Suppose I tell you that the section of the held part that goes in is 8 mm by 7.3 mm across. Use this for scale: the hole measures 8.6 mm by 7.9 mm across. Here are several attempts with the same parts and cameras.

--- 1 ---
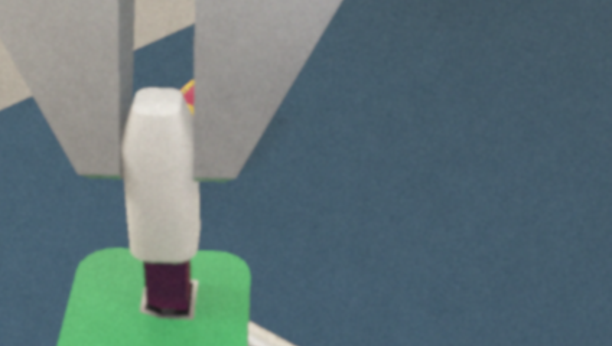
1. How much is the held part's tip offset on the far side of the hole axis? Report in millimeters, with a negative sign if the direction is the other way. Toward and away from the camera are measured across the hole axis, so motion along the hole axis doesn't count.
0
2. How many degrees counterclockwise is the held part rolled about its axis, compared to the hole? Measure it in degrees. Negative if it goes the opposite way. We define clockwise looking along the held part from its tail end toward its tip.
0.0
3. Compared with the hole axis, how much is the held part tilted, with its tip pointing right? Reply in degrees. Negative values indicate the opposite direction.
0.0
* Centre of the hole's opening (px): (169, 298)
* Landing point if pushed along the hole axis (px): (169, 298)
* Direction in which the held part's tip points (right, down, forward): [0.01, 0.76, 0.66]
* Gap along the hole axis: 1 mm

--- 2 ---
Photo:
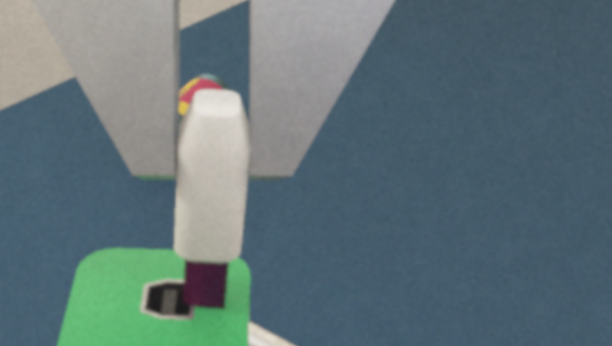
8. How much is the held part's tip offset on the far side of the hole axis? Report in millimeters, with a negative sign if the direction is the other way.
1
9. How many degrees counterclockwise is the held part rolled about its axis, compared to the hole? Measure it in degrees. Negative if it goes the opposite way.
2.4
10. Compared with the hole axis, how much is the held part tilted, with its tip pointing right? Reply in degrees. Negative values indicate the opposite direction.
-3.9
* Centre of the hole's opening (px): (169, 298)
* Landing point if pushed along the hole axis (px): (204, 294)
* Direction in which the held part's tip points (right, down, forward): [-0.05, 0.75, 0.65]
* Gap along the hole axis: 0 mm

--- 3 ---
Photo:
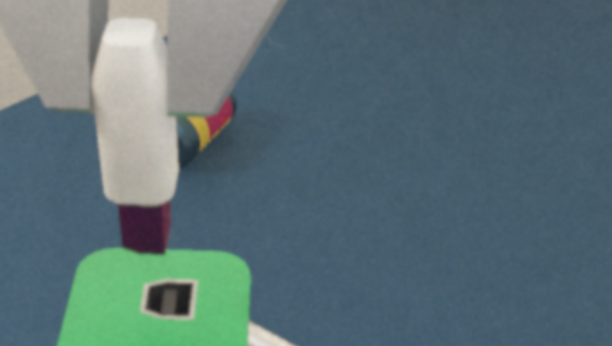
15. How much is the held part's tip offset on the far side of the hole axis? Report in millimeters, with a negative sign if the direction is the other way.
1
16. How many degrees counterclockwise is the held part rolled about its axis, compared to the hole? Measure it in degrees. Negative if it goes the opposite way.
-1.4
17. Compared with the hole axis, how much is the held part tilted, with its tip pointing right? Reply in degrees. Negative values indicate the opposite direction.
0.3
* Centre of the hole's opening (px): (169, 298)
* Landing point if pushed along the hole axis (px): (150, 295)
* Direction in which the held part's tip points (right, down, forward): [0.01, 0.73, 0.68]
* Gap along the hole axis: 13 mm

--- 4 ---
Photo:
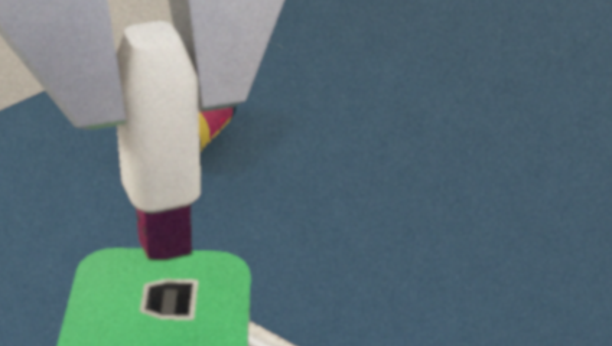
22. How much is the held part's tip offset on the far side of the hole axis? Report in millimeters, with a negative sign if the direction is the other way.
0
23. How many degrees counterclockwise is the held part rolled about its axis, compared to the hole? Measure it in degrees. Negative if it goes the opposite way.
22.9
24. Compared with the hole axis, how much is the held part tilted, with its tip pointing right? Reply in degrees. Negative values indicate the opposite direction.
0.0
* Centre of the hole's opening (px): (169, 298)
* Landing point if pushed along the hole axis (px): (167, 298)
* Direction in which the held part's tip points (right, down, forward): [0.01, 0.76, 0.66]
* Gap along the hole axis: 12 mm

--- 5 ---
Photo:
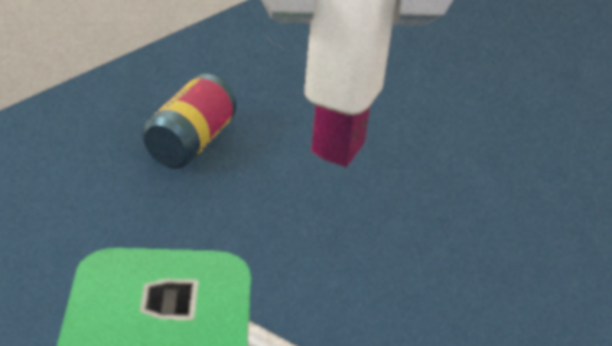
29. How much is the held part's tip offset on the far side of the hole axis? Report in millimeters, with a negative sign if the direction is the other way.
18
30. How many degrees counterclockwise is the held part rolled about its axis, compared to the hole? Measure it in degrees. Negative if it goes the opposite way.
-25.4
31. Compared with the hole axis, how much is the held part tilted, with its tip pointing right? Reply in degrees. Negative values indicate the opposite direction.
-1.2
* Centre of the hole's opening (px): (169, 298)
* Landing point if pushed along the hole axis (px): (328, 236)
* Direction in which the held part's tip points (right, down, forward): [-0.01, 0.72, 0.69]
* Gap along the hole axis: 20 mm
